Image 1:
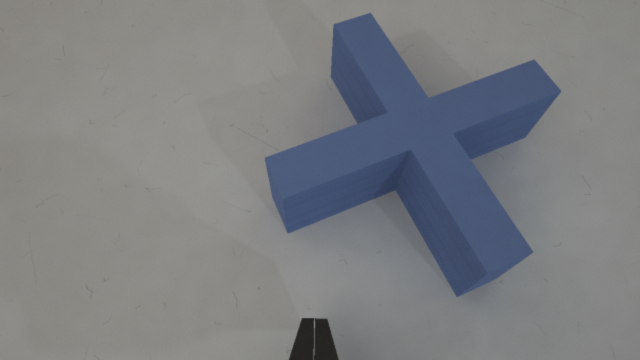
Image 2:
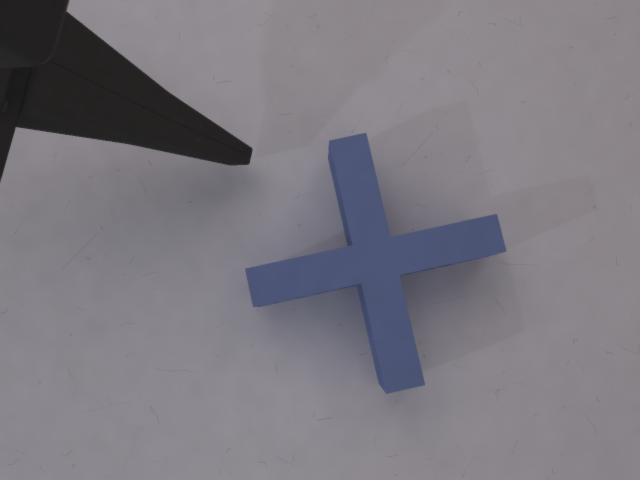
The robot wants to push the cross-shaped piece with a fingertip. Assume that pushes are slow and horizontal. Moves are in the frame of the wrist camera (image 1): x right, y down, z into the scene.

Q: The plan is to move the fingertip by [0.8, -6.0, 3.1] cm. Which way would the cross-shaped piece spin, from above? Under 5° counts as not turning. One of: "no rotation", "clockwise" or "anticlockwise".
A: clockwise

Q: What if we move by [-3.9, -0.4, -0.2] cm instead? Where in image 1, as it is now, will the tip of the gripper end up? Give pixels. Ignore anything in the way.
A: [188, 324]

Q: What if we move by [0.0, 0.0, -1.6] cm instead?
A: [313, 354]

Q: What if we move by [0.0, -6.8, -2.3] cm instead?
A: [313, 107]

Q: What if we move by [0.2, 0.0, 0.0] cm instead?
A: [320, 334]

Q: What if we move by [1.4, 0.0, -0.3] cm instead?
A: [359, 339]
